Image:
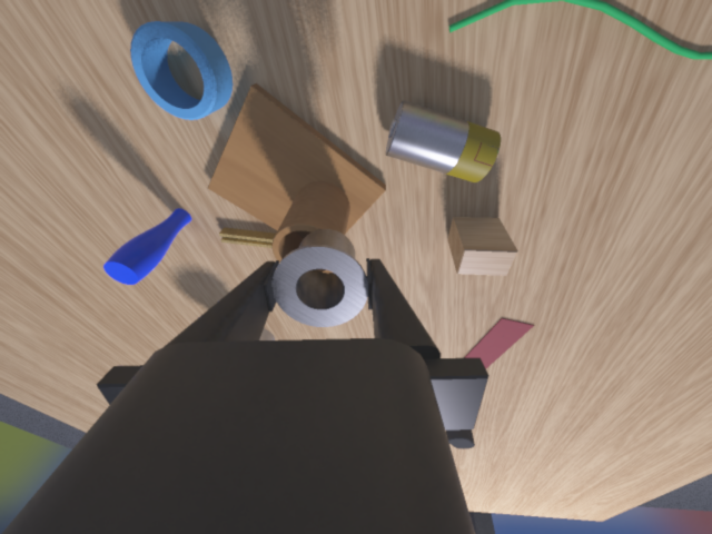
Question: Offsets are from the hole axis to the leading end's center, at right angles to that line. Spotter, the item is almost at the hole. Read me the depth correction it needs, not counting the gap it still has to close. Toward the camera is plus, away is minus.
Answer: -5.8 mm
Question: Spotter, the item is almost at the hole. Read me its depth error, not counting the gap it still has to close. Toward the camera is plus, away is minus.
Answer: +5.8 mm
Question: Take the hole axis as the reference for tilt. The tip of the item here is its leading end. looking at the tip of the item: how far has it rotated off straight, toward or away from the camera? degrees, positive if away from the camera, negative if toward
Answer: +14°
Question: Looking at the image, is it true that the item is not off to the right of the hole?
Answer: No
